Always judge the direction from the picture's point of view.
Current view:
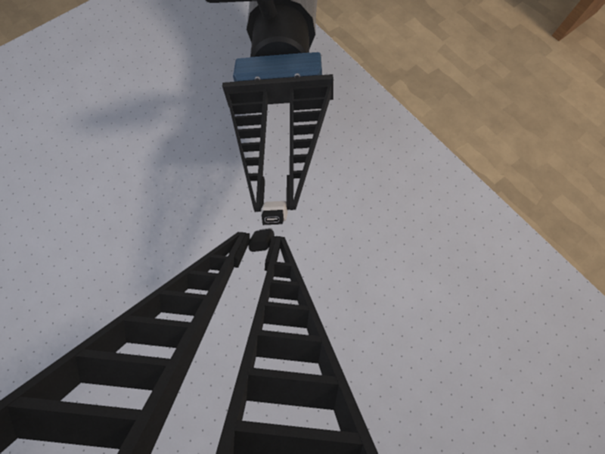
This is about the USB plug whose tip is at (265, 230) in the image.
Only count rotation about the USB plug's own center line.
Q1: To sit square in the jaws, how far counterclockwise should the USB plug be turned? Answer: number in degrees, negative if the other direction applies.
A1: -14
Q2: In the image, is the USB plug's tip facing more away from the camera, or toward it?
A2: Away
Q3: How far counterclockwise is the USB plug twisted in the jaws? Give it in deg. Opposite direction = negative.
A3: 14
